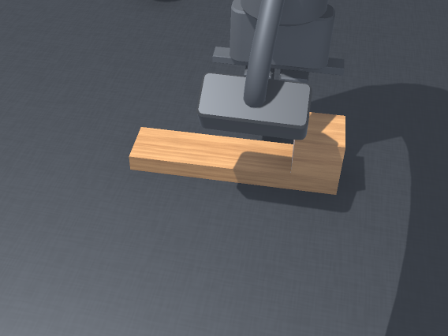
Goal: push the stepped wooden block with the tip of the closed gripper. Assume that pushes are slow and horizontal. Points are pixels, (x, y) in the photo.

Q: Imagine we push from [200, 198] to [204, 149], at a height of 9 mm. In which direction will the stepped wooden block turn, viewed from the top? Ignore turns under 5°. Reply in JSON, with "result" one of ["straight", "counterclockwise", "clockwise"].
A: {"result": "clockwise"}
